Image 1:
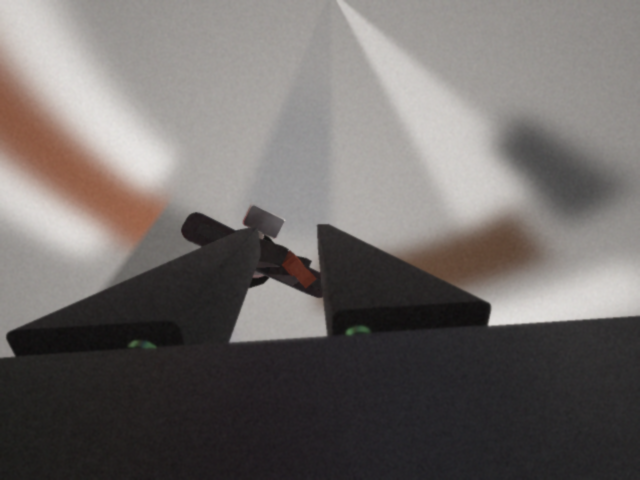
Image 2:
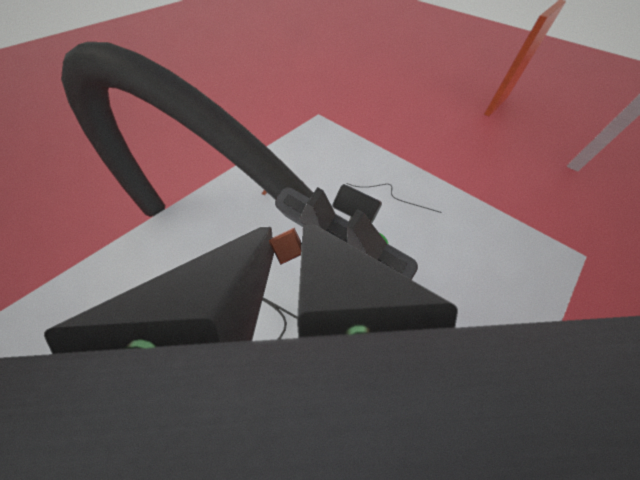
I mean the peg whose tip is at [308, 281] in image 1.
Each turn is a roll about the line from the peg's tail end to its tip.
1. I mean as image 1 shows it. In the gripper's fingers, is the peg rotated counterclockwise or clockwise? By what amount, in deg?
22 degrees clockwise

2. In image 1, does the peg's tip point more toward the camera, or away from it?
toward
